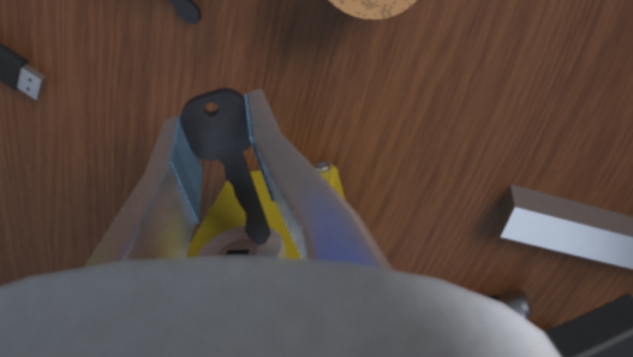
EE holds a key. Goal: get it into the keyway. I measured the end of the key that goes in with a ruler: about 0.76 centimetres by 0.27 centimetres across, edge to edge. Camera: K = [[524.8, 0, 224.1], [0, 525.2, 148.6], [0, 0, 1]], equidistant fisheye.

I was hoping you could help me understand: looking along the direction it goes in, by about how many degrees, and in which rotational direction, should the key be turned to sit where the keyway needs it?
20.4° clockwise
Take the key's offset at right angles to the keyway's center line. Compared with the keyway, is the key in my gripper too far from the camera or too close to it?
It's too close to the camera.
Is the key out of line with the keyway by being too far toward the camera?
Yes
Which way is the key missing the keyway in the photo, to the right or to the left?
It's missing it to the right.
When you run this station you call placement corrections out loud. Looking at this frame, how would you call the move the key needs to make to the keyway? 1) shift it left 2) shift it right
1
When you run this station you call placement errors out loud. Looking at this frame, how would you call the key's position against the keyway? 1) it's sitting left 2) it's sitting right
2
